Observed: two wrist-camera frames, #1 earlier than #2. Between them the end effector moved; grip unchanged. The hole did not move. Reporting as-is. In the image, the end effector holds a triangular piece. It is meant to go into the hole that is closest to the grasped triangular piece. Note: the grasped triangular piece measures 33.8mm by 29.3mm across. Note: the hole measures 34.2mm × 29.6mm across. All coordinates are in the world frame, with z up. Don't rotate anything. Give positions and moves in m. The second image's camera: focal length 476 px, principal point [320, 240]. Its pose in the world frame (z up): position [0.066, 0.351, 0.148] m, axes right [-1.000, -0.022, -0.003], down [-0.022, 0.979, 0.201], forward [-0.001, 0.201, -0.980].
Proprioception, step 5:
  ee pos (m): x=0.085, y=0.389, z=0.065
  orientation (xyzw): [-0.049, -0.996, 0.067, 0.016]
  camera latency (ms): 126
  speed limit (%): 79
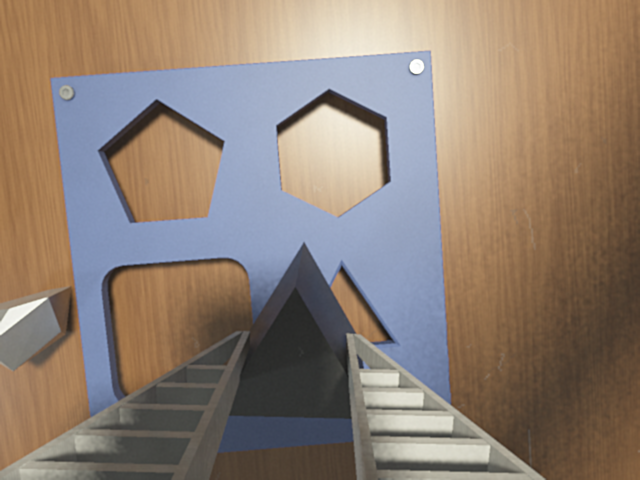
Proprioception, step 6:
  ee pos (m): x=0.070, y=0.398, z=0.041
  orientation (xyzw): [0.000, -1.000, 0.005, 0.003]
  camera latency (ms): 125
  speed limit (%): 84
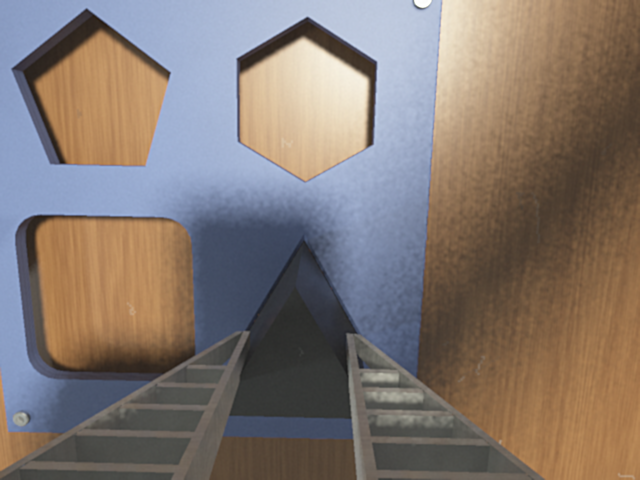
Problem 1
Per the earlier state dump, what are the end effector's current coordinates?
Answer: x=0.070, y=0.398, z=0.041
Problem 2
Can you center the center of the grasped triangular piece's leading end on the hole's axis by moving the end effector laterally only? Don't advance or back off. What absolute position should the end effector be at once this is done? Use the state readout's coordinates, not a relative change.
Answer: x=0.070, y=0.398, z=0.041
